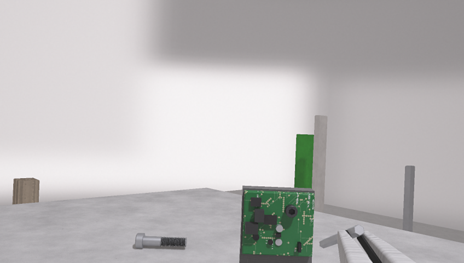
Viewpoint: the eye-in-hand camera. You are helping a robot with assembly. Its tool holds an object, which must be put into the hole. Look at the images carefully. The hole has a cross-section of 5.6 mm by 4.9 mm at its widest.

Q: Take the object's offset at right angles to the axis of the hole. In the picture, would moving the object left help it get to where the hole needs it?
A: Yes
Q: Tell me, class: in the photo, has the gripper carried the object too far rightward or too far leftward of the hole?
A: It has carried it too far rightward.
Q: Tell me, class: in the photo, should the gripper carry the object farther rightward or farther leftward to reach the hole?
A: It should carry it farther leftward.
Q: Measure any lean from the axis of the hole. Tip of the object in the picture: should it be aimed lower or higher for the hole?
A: higher
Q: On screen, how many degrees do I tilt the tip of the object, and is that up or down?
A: 21.9°, up
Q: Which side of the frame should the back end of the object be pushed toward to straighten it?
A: Left
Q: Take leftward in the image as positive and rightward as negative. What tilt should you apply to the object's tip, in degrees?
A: -2.0°
